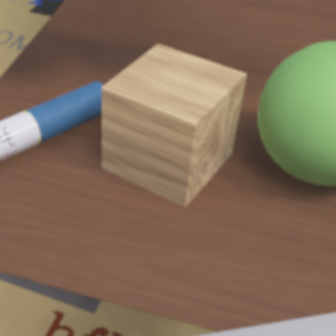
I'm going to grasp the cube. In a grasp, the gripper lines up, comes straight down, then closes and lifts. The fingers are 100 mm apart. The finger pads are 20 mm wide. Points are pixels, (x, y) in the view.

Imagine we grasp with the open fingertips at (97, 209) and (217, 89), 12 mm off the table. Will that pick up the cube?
Yes
